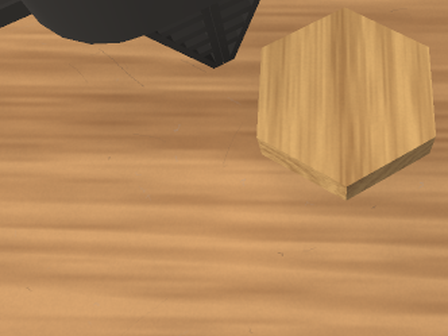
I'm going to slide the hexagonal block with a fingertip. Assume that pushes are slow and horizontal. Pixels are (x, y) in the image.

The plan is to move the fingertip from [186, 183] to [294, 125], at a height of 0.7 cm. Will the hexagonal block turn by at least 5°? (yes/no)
no
